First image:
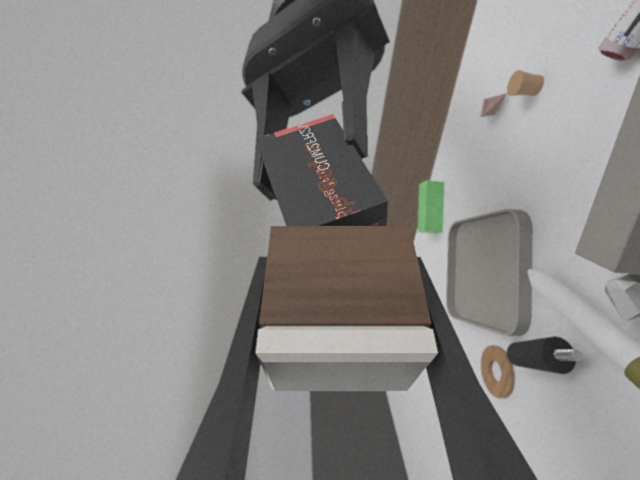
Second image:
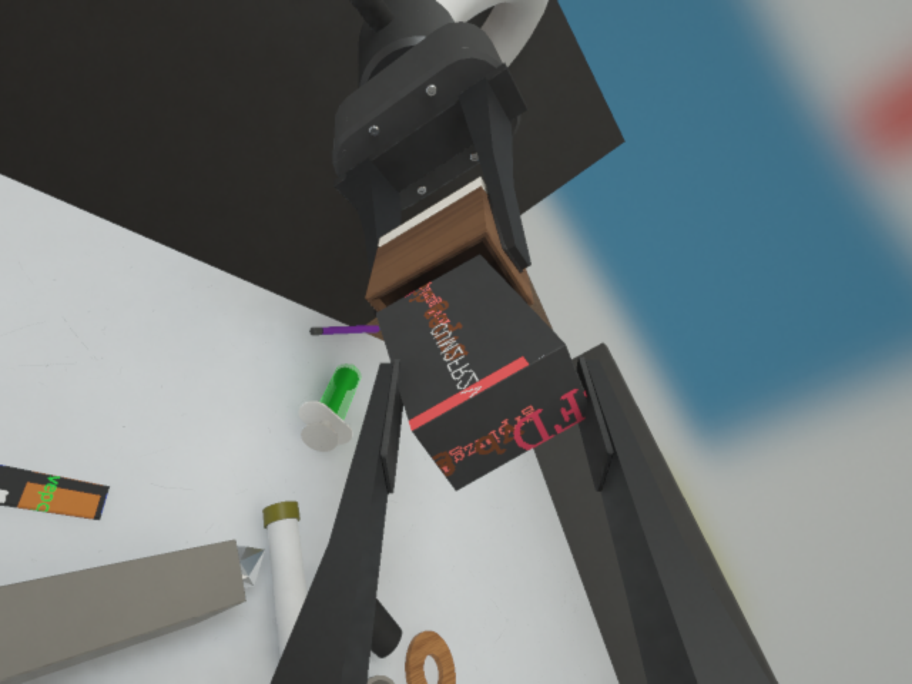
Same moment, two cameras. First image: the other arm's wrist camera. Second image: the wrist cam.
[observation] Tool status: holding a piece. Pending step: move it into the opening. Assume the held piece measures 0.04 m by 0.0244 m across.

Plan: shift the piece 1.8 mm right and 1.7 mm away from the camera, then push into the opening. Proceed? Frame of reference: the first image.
No. That move goes the wrong way. Tilt the piece's back end 18° right, pivoting on its tip. Roll it 8° counterclockwise, as seen from its back end. Move the piece 1.8 mm left and 1.7 mm away from the camera. Then push it straight in.
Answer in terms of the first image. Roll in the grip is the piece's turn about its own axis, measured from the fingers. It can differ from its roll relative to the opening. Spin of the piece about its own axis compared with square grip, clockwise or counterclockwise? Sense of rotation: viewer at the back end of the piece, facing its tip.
counterclockwise
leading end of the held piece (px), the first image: x=342, y=237
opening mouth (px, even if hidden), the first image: x=338, y=253
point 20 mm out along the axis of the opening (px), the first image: x=336, y=215
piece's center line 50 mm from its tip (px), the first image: x=306, y=161
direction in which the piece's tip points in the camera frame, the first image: [0.31, 0.75, -0.58]
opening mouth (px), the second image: x=450, y=301
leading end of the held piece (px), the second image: x=443, y=311
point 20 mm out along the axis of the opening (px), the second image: x=449, y=336
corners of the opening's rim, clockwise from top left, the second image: x=378, y=301, x=482, y=243, x=521, y=302, x=422, y=350
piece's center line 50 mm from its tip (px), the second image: x=490, y=391
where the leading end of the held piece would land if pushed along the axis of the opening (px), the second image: x=443, y=300
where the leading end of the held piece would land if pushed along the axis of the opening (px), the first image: x=342, y=250
